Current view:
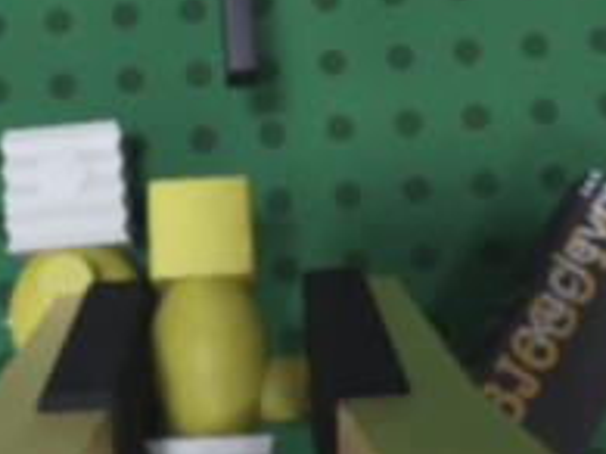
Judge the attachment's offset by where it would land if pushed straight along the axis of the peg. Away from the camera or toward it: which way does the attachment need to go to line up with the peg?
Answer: away
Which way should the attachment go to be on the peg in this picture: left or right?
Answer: right
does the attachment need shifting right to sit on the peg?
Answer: yes
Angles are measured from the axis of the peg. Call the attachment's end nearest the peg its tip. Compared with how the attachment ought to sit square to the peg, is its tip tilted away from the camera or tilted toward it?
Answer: Away from the camera
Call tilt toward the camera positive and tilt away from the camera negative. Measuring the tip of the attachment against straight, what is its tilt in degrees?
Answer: -4°
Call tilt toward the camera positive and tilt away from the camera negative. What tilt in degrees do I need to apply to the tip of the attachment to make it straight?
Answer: +4°
